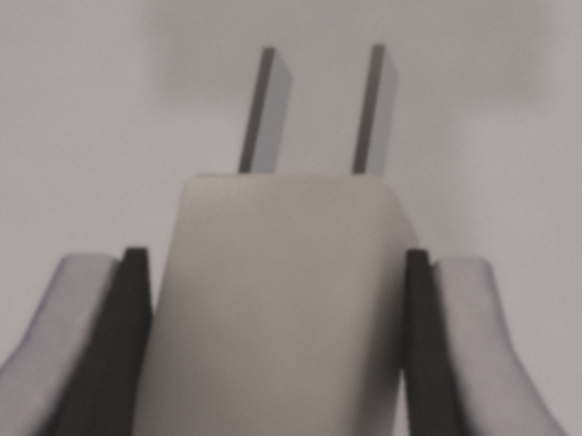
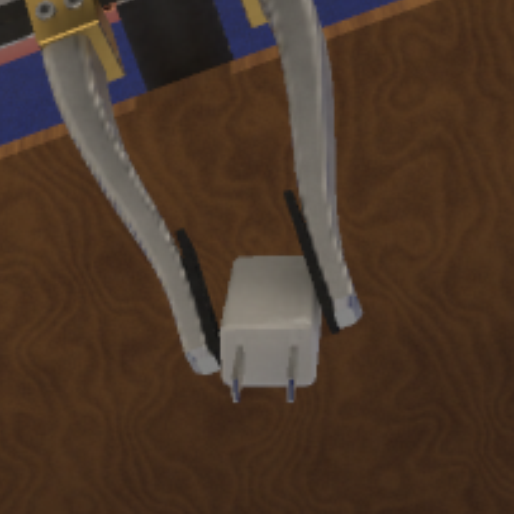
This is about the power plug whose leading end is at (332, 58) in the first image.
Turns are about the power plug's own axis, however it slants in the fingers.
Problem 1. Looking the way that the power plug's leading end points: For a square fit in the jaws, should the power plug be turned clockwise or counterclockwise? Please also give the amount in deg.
Clockwise, 17°
